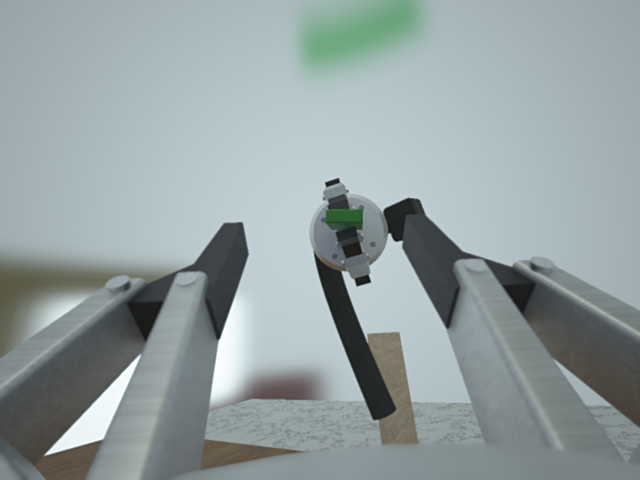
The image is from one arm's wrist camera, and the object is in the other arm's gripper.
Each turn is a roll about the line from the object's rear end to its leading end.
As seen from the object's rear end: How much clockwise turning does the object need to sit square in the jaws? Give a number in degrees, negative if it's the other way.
+16.8
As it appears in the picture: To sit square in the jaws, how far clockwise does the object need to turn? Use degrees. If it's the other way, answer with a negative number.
-16.8
